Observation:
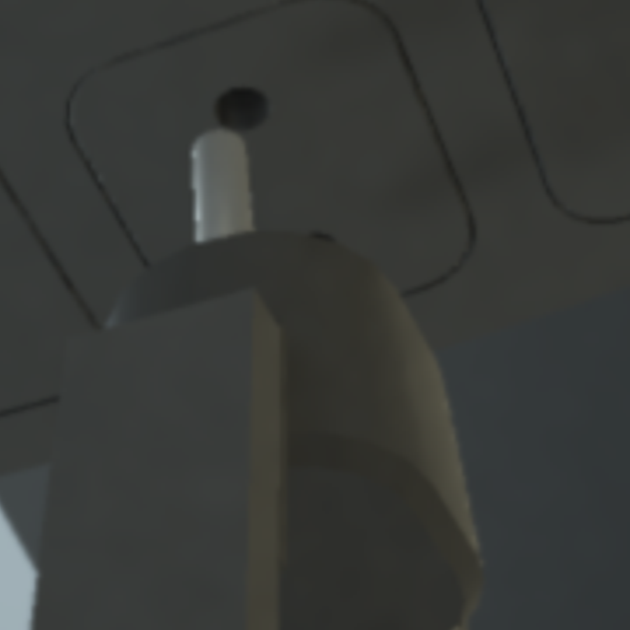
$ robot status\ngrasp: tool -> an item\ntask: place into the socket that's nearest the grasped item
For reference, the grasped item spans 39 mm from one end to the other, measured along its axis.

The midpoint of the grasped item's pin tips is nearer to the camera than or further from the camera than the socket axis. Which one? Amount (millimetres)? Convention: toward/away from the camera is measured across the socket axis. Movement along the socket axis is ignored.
nearer, 1.3 mm
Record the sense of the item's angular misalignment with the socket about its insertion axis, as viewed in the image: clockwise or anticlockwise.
anticlockwise
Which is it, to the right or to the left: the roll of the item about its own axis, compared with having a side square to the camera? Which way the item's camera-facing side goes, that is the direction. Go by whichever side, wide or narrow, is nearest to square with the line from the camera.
left
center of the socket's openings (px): [279, 183]
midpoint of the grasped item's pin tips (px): [263, 220]
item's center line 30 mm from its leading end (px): [292, 486]
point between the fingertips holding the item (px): [287, 484]
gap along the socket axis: 6.2 mm
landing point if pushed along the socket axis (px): [258, 175]
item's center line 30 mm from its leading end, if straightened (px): [292, 486]
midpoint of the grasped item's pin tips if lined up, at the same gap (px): [284, 229]
